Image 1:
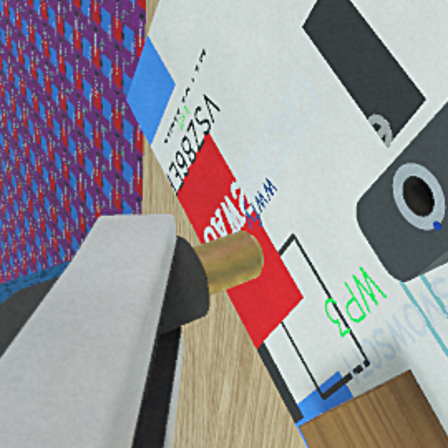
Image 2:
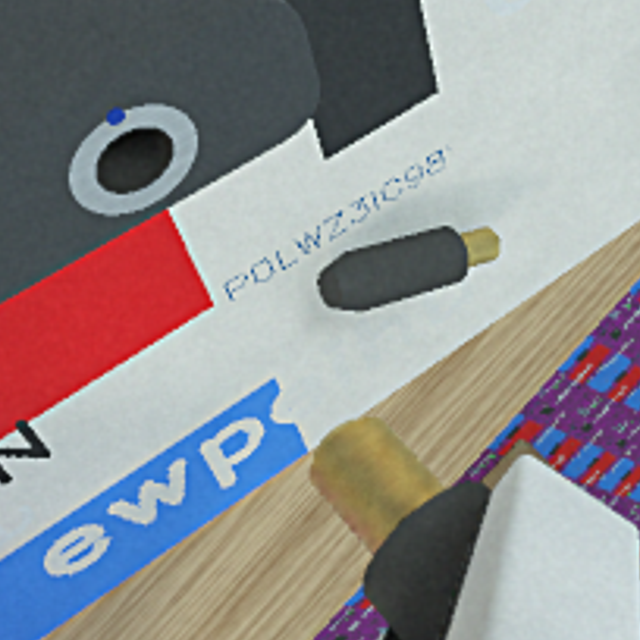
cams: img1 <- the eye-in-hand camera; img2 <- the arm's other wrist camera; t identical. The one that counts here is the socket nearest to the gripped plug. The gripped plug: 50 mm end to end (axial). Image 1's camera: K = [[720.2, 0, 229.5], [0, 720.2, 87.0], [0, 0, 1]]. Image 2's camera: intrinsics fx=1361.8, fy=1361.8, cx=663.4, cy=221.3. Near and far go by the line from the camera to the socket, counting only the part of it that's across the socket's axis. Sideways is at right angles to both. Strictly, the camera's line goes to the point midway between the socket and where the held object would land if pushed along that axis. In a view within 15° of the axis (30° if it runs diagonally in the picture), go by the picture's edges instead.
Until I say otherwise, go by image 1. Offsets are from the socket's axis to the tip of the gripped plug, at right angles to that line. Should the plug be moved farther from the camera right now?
Yes

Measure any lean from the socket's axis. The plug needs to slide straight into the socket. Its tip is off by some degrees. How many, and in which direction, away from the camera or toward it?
2 degrees, toward the camera.

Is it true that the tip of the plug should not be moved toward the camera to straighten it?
Yes

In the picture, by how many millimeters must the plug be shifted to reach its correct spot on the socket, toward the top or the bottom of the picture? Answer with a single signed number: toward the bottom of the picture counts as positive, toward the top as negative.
+1.6 mm

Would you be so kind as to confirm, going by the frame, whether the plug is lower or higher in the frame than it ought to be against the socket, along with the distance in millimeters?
Higher, 1.6 mm
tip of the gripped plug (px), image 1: (254, 251)
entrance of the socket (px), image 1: (418, 196)
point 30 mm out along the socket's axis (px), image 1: (314, 237)
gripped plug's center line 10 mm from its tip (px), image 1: (208, 269)
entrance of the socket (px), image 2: (135, 160)
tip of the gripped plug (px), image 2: (340, 443)
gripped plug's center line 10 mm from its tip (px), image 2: (402, 512)
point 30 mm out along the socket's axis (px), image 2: (276, 328)
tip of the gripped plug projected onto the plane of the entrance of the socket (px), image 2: (120, 176)
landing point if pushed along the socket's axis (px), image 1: (420, 187)

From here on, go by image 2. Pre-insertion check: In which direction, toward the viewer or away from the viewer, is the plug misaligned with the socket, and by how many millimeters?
Away from the viewer, 0.6 mm

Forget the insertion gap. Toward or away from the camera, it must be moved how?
Toward the camera
